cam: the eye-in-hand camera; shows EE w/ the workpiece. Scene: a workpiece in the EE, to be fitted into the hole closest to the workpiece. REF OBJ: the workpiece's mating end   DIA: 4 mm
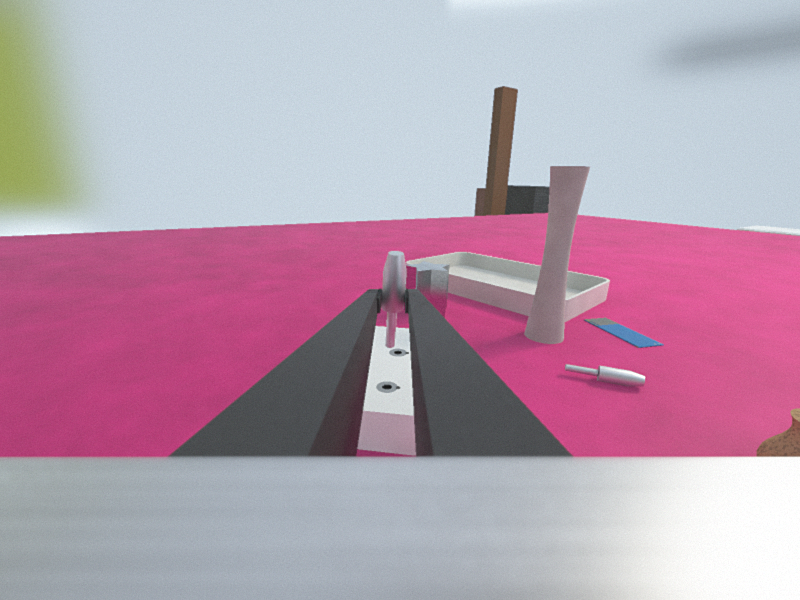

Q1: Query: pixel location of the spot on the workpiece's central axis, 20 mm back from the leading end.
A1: (392,303)

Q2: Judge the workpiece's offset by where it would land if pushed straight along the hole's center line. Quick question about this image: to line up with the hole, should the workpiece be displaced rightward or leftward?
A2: It should be displaced leftward.

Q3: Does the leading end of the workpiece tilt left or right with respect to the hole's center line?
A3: Left

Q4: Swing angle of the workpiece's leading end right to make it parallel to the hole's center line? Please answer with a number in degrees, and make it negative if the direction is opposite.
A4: 2

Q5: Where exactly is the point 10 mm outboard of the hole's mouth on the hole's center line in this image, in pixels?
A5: (387,367)

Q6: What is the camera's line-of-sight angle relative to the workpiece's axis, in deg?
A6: 59

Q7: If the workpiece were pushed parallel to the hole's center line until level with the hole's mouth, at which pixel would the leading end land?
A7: (389,394)

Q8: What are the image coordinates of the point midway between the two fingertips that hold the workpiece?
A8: (393,295)

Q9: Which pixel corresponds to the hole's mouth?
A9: (387,387)

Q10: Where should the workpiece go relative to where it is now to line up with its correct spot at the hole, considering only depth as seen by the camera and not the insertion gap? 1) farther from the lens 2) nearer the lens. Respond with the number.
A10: 1

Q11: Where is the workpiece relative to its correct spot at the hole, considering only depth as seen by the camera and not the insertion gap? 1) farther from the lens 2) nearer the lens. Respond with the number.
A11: 2

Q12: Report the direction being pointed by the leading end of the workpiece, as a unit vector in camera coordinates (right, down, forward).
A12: [-0.07, 0.91, 0.41]

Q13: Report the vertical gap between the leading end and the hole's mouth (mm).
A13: 23.0

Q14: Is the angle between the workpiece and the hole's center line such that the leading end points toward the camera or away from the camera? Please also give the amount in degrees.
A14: 6° away

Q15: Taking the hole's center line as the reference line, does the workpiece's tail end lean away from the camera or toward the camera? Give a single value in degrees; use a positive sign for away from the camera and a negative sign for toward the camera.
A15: -6

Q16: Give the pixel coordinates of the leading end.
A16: (389,346)
